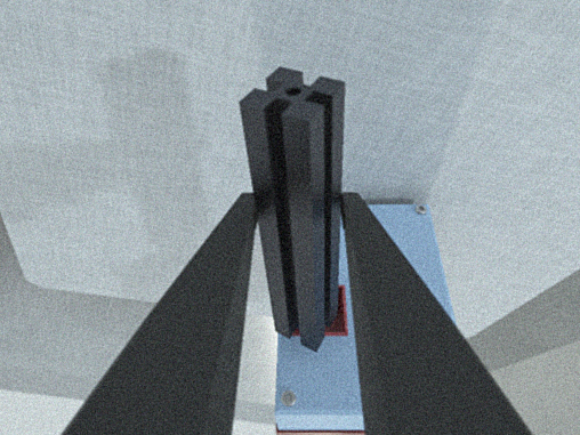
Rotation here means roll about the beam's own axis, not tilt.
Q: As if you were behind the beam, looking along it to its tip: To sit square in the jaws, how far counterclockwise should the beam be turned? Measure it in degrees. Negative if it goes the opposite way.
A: 29
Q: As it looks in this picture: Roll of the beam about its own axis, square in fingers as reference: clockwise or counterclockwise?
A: clockwise
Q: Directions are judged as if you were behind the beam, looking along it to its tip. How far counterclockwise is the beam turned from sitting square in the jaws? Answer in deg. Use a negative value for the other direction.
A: -29
